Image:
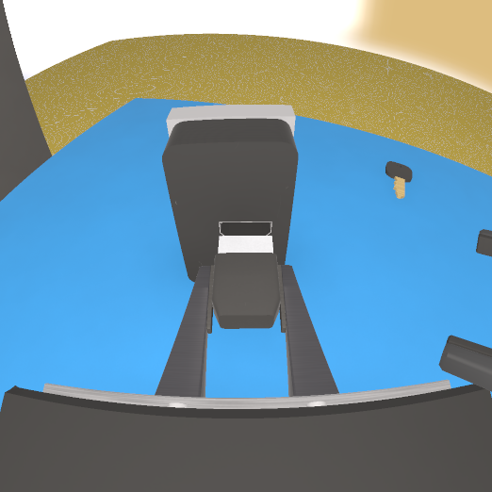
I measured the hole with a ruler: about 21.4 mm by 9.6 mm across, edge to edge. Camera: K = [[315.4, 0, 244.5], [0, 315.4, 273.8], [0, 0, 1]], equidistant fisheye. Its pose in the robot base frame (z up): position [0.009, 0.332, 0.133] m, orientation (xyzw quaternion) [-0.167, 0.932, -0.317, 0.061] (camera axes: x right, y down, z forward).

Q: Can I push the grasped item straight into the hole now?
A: Yes. It's lined up and straight, so guide it straight in.
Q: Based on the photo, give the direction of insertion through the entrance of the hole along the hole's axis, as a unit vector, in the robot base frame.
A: [0.36, -0.93, 0.00]
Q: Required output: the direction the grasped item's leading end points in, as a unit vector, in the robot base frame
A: [0.35, -0.93, 0.00]
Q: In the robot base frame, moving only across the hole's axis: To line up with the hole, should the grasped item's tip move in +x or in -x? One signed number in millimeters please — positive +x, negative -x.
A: 0.0
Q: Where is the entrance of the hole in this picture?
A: (245, 230)
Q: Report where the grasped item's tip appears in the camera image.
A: (245, 243)
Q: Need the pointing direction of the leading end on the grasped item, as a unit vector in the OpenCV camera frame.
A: [-0.01, -0.79, 0.61]
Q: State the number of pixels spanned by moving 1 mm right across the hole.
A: 2.4
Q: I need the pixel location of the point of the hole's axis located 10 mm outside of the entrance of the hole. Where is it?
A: (245, 247)
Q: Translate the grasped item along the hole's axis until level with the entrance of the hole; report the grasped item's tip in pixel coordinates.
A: (245, 230)
